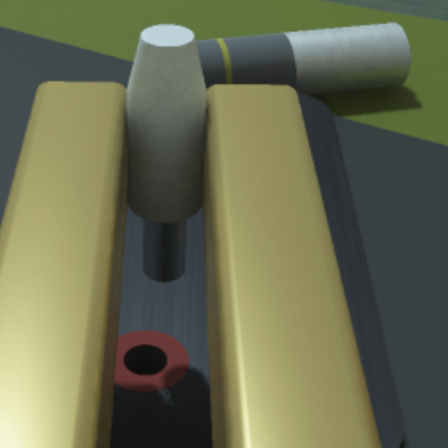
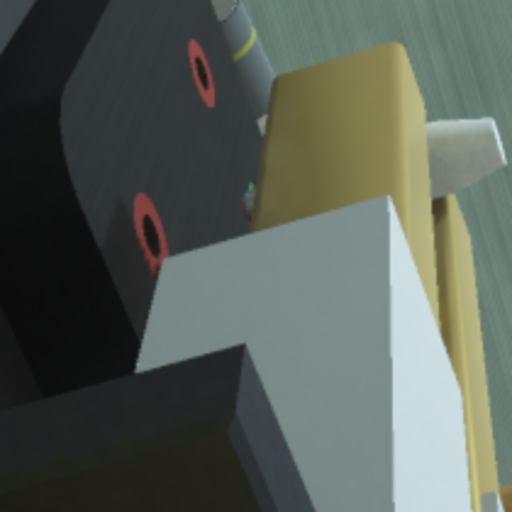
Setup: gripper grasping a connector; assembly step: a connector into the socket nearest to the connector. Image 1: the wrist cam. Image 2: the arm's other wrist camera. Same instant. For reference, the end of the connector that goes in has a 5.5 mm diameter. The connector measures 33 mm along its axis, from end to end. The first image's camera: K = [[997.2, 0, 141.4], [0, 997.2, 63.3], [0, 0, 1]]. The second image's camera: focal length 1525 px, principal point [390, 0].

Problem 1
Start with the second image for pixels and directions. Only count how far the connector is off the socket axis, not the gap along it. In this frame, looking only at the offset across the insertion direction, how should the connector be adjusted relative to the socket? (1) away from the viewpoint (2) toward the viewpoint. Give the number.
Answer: 2
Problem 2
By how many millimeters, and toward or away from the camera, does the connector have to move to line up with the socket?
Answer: 3.8 mm toward the camera.
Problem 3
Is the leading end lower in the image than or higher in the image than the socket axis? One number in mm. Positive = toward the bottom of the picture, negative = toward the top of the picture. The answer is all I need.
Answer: +0.6
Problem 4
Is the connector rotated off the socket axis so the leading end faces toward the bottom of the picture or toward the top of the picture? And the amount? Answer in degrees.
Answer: 0.0 degrees
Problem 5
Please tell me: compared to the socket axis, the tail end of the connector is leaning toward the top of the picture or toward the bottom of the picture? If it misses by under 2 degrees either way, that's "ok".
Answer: ok
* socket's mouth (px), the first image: [145, 360]
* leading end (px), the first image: [163, 273]
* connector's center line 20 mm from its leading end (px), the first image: [165, 136]
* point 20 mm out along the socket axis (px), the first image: [146, 232]
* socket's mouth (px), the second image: [151, 236]
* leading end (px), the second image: [246, 214]
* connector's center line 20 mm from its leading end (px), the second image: [397, 170]
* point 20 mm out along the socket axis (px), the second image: [303, 192]
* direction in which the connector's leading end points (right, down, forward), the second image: [-0.95, 0.29, 0.10]
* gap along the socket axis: 11.5 mm
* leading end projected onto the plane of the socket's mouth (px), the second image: [160, 238]
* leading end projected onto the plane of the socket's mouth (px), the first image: [162, 343]
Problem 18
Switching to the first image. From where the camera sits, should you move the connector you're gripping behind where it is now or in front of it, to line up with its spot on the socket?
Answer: In front
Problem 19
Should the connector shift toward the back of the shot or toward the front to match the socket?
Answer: Toward the front
